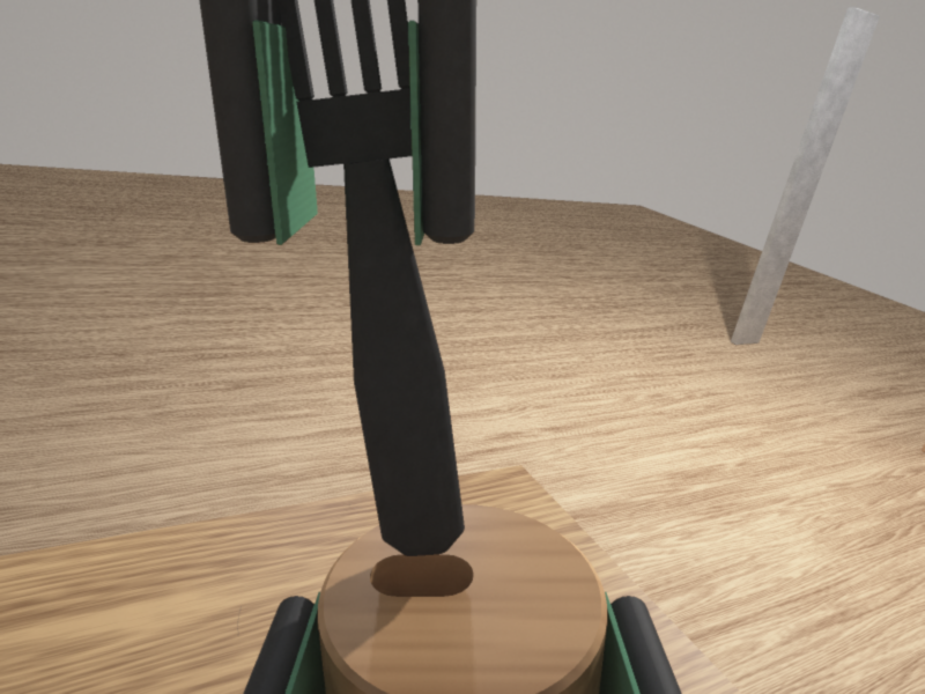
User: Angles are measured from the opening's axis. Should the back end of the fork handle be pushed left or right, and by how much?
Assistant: Right, 6.0°
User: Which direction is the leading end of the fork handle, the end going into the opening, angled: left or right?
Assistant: right
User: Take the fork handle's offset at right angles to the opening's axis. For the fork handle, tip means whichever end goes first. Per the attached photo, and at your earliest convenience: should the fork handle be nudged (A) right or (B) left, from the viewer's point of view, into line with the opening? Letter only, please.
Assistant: B
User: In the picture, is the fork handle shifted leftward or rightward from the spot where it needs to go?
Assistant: It's shifted rightward.
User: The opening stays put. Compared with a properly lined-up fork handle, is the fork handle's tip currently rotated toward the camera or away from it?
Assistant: The tip is rotated 2.9° toward the camera.
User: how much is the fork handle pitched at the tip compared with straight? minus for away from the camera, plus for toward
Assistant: +2.9°
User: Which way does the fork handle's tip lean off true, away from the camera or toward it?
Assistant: Toward
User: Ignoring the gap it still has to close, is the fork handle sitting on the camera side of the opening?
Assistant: No
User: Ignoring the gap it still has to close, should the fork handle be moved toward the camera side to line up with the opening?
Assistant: Yes
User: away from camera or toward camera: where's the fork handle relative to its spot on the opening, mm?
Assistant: away from camera, 5.4 mm
